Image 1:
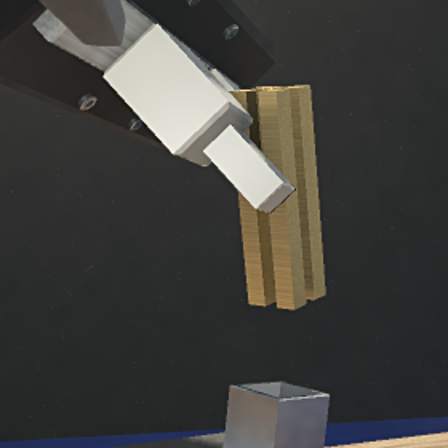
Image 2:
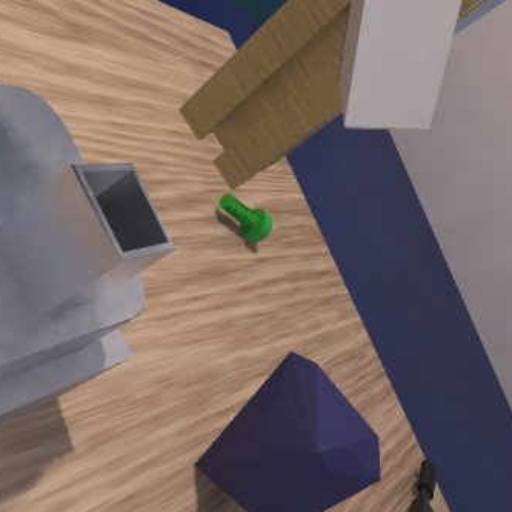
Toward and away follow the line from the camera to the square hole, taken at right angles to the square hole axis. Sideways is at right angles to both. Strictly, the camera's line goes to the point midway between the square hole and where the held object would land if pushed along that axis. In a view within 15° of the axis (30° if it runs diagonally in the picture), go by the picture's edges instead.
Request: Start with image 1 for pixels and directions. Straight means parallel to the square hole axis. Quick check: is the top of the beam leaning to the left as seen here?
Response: Yes.
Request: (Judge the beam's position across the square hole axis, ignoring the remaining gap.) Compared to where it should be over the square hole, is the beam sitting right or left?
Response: left
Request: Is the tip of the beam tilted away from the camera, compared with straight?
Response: Yes
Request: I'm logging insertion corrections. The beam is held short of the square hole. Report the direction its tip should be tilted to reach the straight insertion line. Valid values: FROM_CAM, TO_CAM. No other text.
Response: TO_CAM
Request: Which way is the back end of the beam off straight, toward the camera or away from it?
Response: Toward the camera, by 10°.
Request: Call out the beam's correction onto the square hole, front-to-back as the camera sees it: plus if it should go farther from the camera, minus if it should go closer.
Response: +2.0 mm
